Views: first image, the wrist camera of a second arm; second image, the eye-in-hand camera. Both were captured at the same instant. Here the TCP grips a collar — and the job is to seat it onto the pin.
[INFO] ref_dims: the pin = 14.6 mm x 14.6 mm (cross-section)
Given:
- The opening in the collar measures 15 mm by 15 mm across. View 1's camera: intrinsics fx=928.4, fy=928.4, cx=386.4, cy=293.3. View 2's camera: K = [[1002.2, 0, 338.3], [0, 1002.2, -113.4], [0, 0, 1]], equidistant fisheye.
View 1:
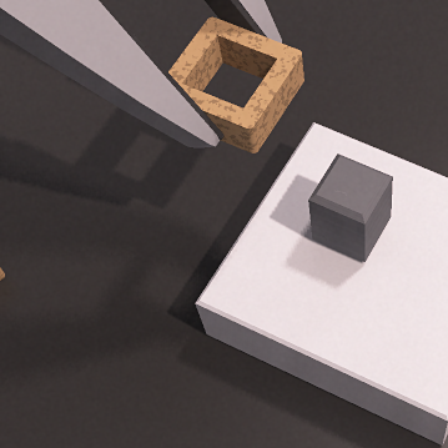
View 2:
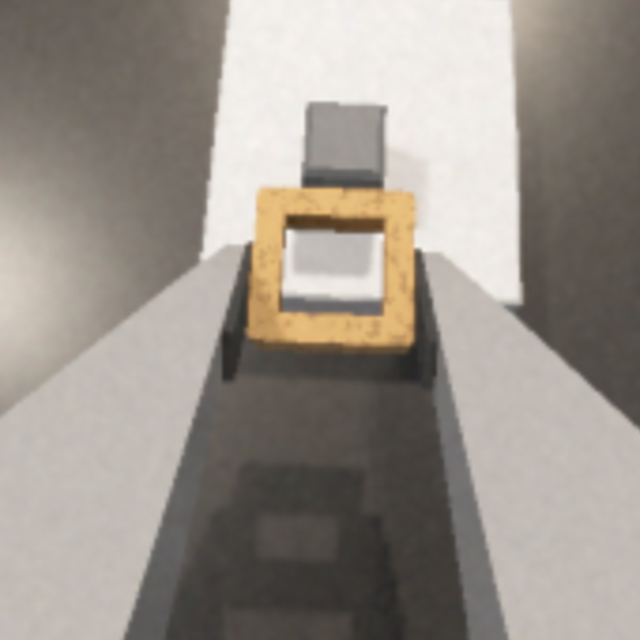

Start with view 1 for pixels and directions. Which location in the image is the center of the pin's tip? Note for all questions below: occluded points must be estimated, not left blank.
(350, 184)

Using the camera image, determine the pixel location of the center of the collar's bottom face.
(235, 97)

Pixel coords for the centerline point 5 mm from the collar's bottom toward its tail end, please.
(232, 83)

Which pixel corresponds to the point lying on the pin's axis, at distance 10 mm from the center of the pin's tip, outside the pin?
(350, 159)

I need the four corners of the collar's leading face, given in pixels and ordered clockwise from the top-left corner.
(216, 43), (306, 79), (255, 155), (162, 117)

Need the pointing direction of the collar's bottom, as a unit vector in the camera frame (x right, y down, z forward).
[-0.02, 0.45, 0.89]

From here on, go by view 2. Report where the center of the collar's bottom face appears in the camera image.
(332, 278)

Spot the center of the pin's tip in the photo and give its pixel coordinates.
(345, 137)

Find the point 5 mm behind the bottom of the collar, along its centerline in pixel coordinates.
(333, 271)

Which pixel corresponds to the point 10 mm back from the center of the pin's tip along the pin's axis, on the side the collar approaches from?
(346, 115)

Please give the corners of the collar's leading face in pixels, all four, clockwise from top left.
(260, 203), (410, 209), (408, 355), (251, 348)

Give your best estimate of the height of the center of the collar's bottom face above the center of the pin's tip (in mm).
14.1 mm

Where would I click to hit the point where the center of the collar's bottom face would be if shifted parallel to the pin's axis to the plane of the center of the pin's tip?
(332, 297)

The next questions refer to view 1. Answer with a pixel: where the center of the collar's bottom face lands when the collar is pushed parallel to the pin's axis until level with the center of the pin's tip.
(242, 135)

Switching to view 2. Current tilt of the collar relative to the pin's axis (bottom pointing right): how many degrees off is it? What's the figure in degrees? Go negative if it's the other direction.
0

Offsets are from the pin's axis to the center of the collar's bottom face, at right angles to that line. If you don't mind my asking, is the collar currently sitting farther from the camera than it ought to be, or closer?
closer

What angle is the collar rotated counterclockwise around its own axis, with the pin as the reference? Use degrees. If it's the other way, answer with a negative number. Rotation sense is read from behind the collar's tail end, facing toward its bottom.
1
